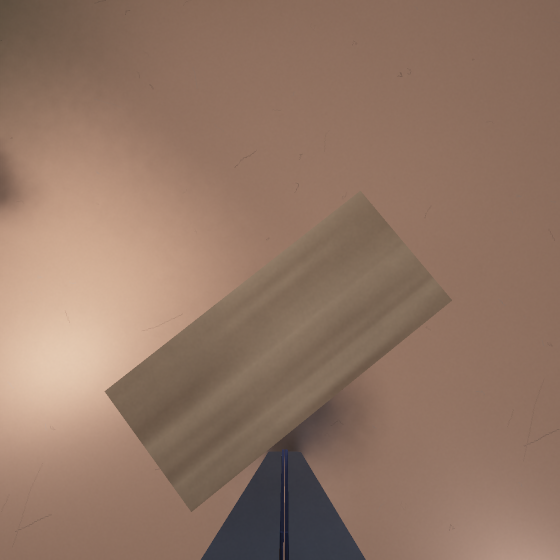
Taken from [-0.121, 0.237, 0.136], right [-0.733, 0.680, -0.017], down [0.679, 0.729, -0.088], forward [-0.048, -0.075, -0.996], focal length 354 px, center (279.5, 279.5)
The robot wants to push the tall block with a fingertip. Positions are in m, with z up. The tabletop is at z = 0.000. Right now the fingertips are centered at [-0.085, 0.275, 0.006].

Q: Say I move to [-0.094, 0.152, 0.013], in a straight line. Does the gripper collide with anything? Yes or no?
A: Yes

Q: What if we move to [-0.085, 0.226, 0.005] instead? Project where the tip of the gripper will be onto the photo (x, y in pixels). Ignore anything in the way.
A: [193, 357]
